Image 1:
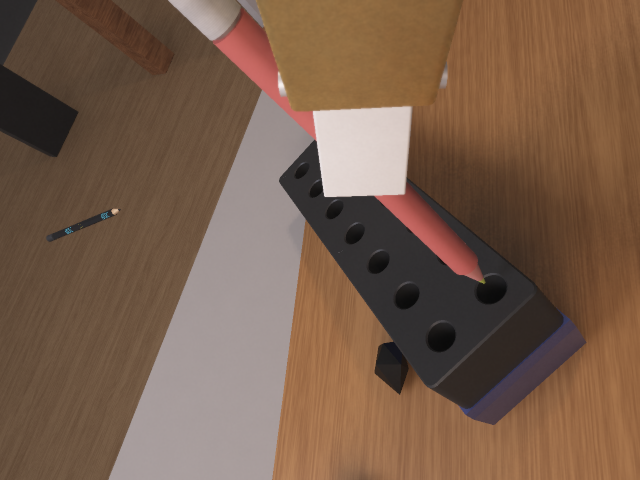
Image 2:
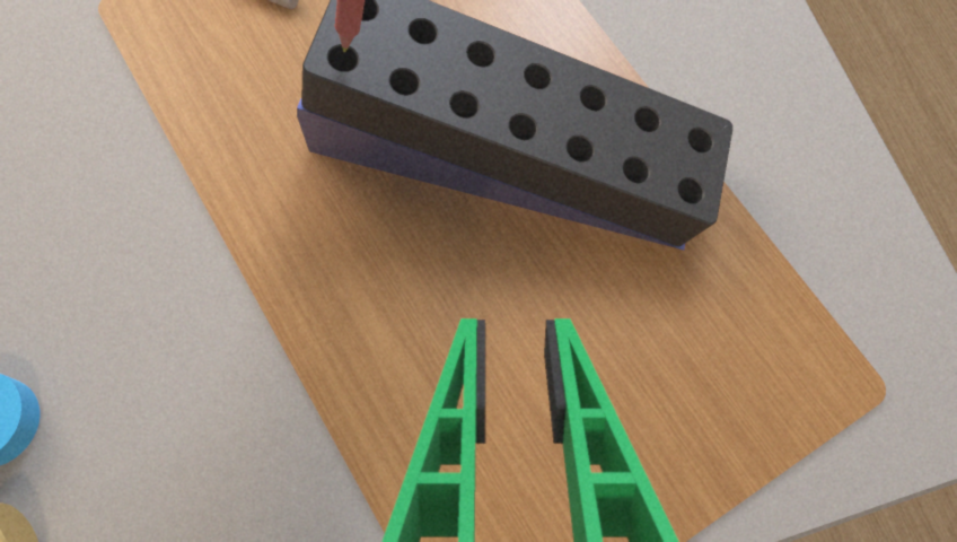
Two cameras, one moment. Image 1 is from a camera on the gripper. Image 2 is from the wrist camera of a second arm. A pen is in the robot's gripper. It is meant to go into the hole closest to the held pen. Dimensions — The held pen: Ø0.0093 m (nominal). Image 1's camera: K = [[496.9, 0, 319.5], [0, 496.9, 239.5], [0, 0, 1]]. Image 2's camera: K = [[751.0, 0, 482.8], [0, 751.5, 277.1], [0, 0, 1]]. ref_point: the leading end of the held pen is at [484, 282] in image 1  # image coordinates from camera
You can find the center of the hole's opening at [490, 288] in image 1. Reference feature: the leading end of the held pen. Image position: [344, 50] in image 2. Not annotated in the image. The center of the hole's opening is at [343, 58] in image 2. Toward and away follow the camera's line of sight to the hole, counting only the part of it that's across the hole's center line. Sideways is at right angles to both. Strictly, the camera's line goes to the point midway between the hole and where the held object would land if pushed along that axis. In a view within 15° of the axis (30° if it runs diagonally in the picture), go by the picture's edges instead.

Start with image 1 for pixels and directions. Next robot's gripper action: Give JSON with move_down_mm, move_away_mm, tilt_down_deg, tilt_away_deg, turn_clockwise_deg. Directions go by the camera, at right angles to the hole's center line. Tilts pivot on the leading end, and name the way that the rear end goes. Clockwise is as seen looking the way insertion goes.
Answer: {"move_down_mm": 0.0, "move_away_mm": -0.2, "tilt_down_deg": 0, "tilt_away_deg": 0, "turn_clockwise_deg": 0}
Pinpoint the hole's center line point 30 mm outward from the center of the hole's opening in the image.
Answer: [452, 250]
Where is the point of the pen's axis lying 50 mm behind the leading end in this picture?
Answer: [413, 211]
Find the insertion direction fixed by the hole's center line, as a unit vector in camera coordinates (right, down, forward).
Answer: [0.63, 0.47, 0.62]
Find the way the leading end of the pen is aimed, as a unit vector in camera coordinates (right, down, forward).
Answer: [0.63, 0.48, 0.62]
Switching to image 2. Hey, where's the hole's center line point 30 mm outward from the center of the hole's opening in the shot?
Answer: [348, 11]
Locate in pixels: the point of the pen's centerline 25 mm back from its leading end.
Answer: [349, 11]
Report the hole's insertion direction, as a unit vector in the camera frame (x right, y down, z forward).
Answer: [-0.24, 0.29, 0.93]
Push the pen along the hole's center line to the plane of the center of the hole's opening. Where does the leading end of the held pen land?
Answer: [343, 58]
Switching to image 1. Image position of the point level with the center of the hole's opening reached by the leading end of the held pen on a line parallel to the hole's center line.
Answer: [490, 288]
